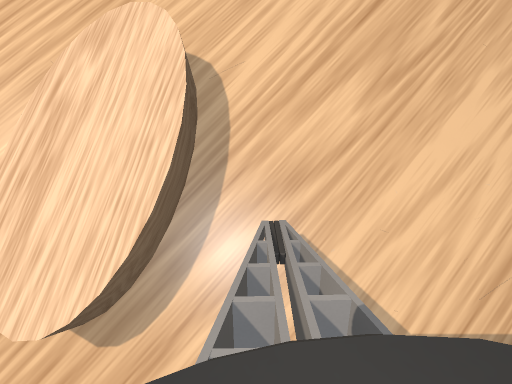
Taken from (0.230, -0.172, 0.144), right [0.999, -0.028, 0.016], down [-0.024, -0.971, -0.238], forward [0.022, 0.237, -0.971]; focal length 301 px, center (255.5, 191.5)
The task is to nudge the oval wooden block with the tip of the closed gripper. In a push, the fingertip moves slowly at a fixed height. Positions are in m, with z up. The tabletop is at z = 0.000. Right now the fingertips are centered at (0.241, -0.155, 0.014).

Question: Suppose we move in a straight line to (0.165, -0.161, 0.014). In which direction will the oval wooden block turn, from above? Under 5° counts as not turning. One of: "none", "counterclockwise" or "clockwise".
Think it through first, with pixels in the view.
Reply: The push goes from (273, 225) to (95, 243).
In the view, it goes mostly left.
The center of mass is at (107, 159).
The push's line passes below the center of mass.
Pushing left, below the center of mass, turns it clockwise.
Answer: clockwise

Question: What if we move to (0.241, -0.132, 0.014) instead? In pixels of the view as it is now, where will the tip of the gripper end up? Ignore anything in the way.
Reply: (271, 173)

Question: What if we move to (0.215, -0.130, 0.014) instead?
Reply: (213, 169)

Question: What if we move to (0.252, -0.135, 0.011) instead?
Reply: (296, 180)
